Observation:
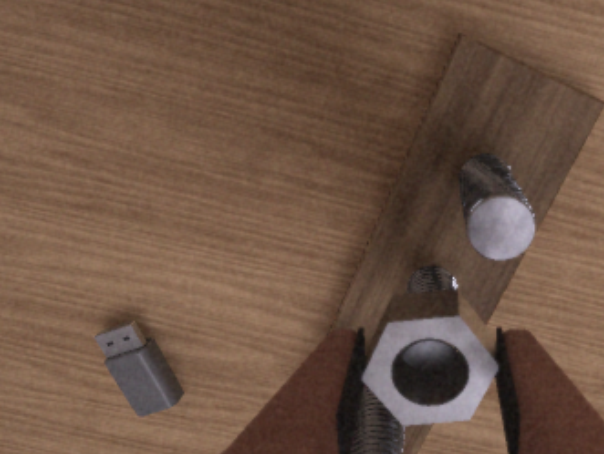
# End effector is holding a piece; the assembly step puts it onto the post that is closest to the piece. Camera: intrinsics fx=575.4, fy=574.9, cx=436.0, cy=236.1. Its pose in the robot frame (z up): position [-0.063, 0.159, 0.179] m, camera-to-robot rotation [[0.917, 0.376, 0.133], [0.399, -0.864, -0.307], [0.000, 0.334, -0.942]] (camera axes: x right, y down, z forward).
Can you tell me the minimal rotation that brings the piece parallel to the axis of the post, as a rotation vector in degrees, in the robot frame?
[0, 0, 0]
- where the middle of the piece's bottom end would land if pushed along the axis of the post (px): [430, 340]
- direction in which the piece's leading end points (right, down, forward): [0.00, -0.33, 0.94]
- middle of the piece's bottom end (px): [430, 340]

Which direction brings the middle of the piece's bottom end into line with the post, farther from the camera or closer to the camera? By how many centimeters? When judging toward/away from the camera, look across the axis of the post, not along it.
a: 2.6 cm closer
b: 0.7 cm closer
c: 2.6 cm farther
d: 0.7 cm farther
d

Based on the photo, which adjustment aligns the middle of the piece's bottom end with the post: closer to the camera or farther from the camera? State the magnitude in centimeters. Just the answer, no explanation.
farther, 0.7 cm

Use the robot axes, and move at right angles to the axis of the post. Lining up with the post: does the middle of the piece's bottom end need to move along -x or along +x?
+x

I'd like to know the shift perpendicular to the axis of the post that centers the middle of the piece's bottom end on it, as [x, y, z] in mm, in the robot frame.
[2.8, -6.8, 0.0]
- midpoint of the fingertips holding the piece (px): [430, 351]
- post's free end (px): [430, 367]
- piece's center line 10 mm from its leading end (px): [430, 363]
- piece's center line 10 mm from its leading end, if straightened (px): [430, 363]
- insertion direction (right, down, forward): [0.00, -0.33, 0.94]
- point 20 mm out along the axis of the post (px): [429, 420]
